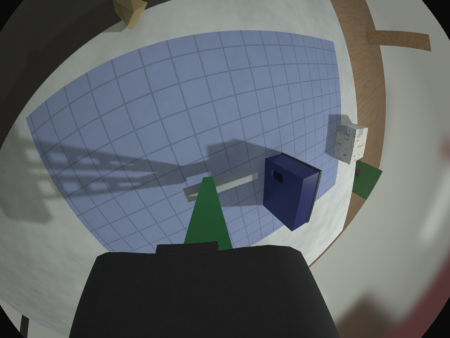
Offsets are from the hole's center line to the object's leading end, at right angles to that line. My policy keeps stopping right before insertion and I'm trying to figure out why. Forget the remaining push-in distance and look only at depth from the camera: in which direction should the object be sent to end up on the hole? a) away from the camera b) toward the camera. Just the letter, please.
a

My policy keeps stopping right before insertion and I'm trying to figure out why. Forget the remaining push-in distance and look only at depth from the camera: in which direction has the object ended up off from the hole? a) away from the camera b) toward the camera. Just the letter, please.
b

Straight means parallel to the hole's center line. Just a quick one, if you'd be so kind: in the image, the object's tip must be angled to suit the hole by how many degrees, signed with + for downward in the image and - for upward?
+2°

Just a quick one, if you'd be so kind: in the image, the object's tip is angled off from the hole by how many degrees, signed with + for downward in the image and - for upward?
-2°

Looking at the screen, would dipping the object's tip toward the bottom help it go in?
Yes

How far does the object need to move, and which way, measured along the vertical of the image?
13 mm toward the bottom

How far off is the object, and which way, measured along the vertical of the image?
13 mm toward the top

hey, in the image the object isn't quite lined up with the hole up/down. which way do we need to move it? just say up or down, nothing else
down
